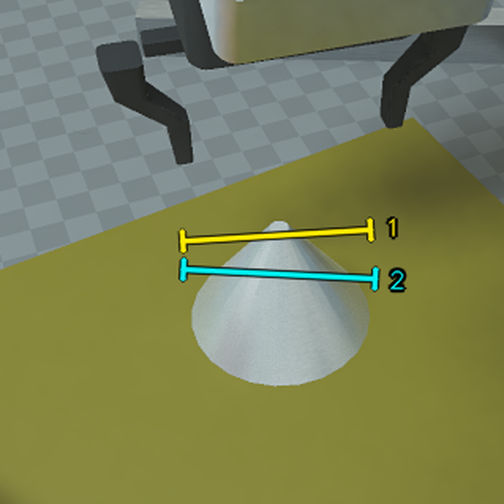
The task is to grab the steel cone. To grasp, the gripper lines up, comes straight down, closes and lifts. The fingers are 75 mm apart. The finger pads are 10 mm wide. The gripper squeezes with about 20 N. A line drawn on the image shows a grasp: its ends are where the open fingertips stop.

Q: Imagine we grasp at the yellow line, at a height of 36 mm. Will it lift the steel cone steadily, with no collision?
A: No.
